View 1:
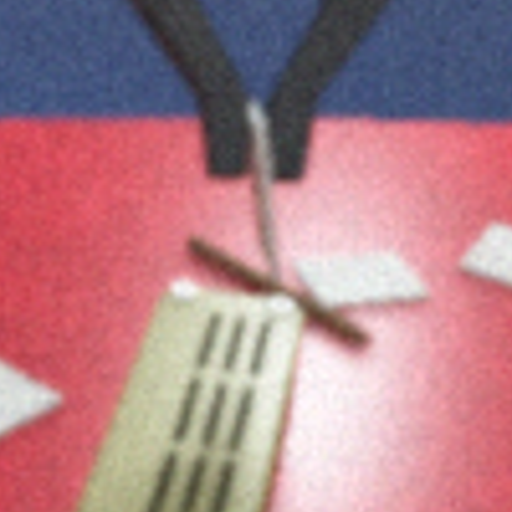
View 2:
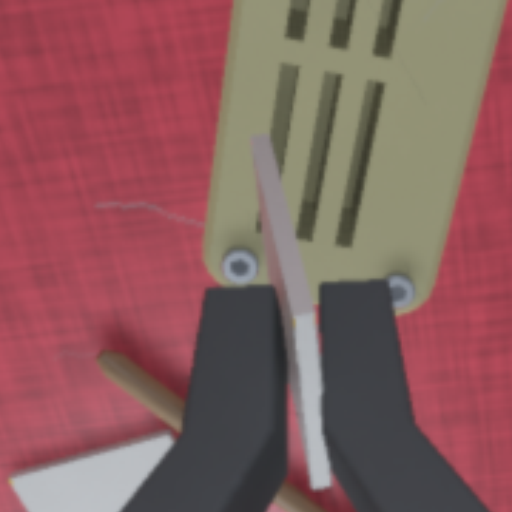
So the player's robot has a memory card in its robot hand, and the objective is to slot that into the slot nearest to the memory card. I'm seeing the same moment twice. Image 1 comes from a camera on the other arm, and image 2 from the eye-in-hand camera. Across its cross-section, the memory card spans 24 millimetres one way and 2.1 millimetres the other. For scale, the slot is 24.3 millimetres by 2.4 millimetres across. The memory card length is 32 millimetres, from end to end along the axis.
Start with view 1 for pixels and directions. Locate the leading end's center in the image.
(269,261)
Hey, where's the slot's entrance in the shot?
(260,347)
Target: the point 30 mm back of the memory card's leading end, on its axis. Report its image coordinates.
(253,120)
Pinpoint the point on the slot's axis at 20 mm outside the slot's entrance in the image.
(269,265)
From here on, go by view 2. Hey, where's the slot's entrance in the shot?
(276,152)
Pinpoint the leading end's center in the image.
(269,222)
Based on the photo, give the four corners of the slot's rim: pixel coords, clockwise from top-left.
(280,62), (299,66), (272,235), (254,232)
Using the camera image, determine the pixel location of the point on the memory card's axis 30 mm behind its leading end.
(310,394)
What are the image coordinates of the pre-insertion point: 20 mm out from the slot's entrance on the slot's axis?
(269,219)
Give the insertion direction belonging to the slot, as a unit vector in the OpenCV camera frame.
[-0.07, -0.58, 0.81]
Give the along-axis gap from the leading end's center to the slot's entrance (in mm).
20.9 mm
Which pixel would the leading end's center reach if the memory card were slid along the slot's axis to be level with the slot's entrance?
(277,151)
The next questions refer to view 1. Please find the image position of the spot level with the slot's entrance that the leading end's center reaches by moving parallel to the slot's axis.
(259,348)
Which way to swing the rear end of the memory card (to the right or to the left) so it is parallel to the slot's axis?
Right
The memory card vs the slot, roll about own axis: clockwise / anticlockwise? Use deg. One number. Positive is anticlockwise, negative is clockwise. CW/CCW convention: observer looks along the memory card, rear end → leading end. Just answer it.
14
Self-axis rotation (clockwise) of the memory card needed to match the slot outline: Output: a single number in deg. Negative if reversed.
14
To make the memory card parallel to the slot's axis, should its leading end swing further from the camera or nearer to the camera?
Further
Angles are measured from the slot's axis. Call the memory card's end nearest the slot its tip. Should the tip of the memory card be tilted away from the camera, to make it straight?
Yes
